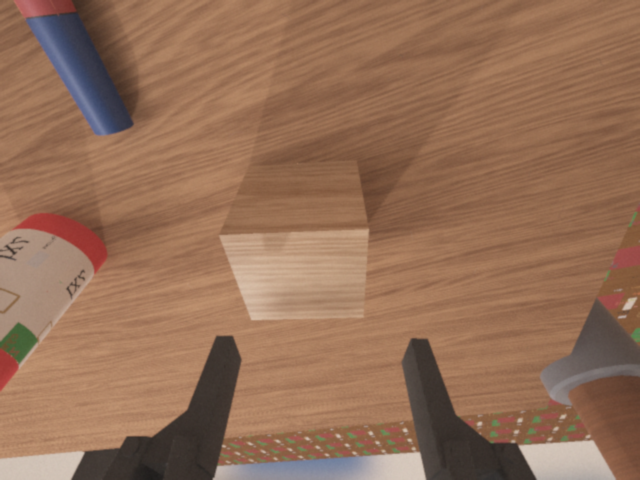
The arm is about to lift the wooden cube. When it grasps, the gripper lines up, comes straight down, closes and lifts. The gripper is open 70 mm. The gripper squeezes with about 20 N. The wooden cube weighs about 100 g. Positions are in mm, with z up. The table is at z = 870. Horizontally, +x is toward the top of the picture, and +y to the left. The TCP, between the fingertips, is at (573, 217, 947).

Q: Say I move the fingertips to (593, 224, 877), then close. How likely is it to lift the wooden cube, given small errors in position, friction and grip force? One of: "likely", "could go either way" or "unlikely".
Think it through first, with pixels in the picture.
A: Open fingertips: (247, 212) and (374, 214)
Their height above the table: 7 mm
Way in: clear.
The fingers overlap it by 48 mm from their tips.
Width at the pads: 56 mm
Once gripped, the pads press on it head-on.
Weight: about 100 g
Center of mass: (304, 239), 2 mm horizontally from the middle of where it's gripped
The pads can hold that.
Answer: likely
